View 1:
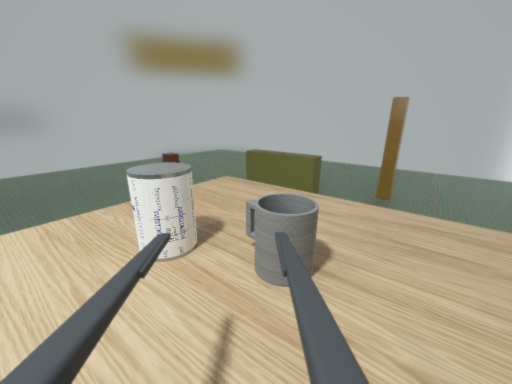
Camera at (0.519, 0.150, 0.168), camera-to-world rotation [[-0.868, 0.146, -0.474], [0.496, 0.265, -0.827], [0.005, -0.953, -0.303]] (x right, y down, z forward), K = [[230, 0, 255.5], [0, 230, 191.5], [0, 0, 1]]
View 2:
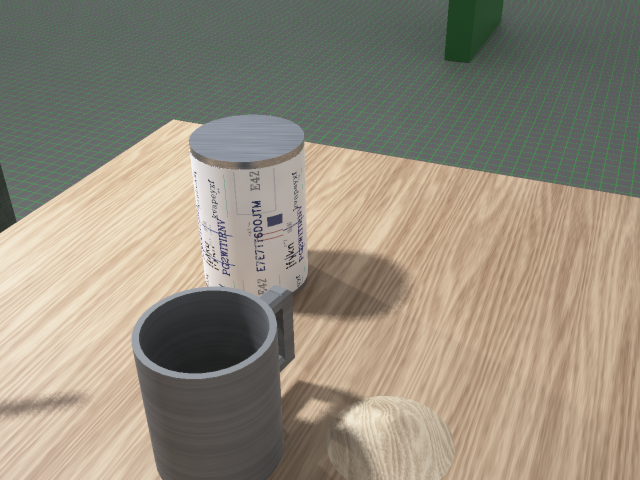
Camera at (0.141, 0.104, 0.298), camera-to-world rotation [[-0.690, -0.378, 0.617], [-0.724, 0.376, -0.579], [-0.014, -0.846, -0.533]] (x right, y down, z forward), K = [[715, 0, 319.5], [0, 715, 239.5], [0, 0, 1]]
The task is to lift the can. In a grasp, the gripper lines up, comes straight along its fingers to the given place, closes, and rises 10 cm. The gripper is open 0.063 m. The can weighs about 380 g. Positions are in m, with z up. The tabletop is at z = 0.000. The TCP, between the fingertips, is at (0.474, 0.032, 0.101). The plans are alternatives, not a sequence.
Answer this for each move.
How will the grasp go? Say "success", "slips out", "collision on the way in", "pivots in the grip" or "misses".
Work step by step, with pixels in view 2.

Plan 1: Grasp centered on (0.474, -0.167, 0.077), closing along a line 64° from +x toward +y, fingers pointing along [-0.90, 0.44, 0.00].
Open fingertips: (228, 186) and (319, 172)
Their height above the table: 0.077 m
Way in: a finger hits the can at (218, 166).
Answer: collision on the way in

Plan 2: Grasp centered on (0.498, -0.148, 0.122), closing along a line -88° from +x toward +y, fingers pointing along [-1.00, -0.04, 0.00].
Open fingertips: (186, 128) and (262, 100)
Their height above the table: 0.122 m
Way in: clear.
Between the pads: nothing. They close 0.010 m to the side of it.
Answer: misses
